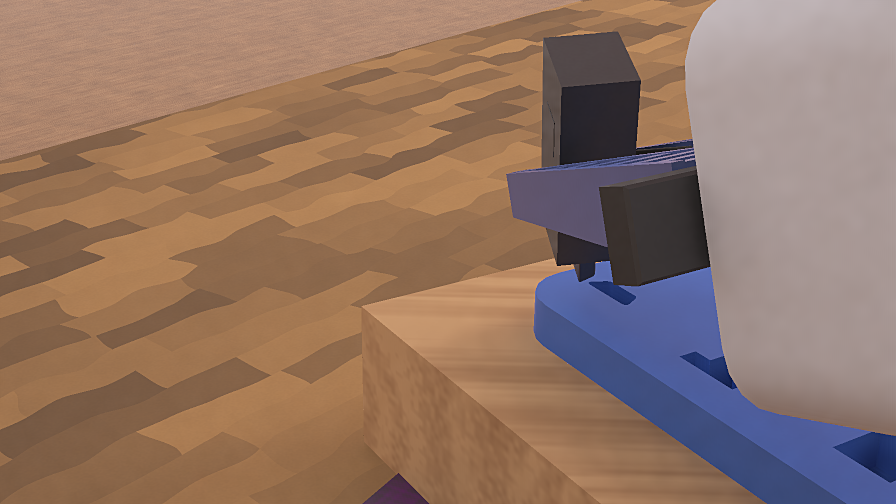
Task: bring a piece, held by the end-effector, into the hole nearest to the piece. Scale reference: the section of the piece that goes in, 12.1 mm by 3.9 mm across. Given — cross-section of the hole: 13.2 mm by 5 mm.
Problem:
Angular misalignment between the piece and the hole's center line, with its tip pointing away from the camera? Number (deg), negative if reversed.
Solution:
15
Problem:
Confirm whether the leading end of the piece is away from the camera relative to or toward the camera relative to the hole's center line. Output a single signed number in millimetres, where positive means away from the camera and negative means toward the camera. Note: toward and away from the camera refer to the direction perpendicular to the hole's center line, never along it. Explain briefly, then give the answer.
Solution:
Tip at (582, 264), hole at (614, 291)
Gap along the axis ≈ 6.6 mm
Pushed straight in, it lands at (580, 292)
Its miss has a component of 3.0 px toward the camera
Scale that way ≈ 1.98 px/mm
Offset = 3.0 / 1.98 = 1.5 mm
Answer: -1.5
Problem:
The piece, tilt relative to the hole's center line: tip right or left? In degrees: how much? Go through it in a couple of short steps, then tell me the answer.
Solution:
Tip at (582, 264)
30 mm back along its center line: (587, 146)
If it were straight, that would be at (590, 130)
The difference has a component of 1.5 px left
At about 4.99 px/mm, that's 1.5 / 4.99 = 0.3 mm
Its top leans asin(0.3 / 30) = 1° that way, so its tip points right
Answer: 1° right
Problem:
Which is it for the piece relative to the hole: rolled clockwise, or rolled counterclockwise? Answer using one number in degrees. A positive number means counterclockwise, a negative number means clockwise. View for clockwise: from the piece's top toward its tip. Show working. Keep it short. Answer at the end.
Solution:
Across its tip, its midline runs from (573, 265) to (590, 263)
Matched to the hole, that would run from (575, 267) to (589, 261)
So it's rolled about 25° clockwise
Answer: -25
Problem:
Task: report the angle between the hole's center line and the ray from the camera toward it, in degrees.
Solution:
65
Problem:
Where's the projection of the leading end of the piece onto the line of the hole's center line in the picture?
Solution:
(616, 263)
